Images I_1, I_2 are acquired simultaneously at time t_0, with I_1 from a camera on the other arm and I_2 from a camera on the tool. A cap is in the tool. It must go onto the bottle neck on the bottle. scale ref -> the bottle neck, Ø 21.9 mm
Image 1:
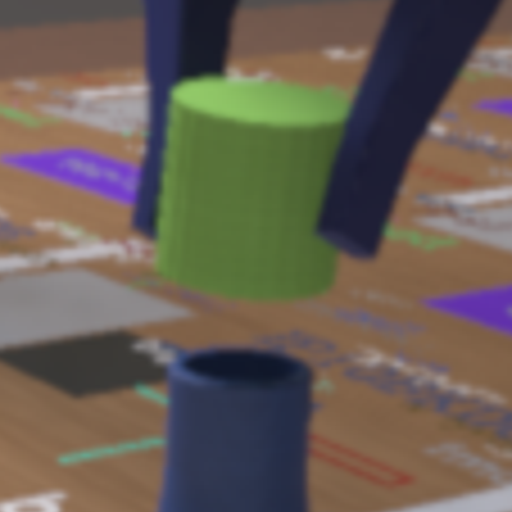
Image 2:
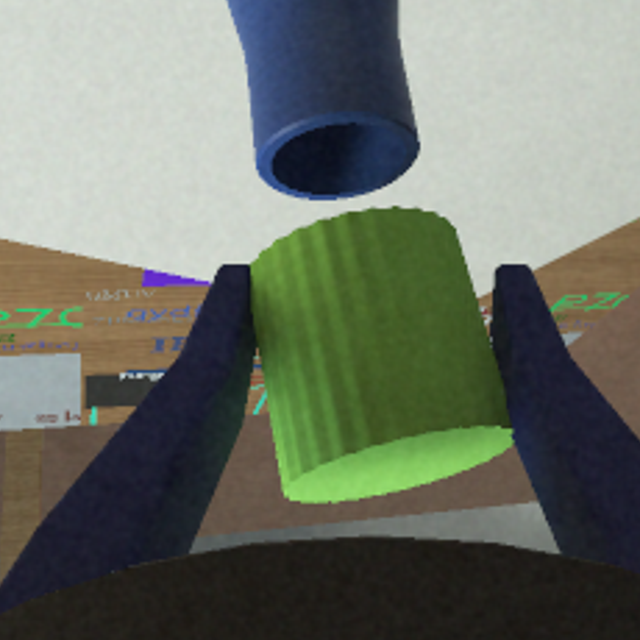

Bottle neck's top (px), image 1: (241, 365)
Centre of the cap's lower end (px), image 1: (244, 272)
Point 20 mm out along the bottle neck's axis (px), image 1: (247, 235)
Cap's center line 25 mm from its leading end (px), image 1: (264, 106)
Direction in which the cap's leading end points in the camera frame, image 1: [-0.07, 0.91, 0.41]
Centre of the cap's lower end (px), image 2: (352, 260)
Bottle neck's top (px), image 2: (338, 161)
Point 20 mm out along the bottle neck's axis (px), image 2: (359, 300)
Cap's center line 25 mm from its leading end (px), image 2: (401, 460)
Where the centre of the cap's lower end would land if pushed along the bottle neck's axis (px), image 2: (338, 162)
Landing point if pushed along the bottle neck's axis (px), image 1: (240, 366)
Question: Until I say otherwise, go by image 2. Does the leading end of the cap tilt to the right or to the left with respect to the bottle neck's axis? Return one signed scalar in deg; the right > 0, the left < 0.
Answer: -4.8
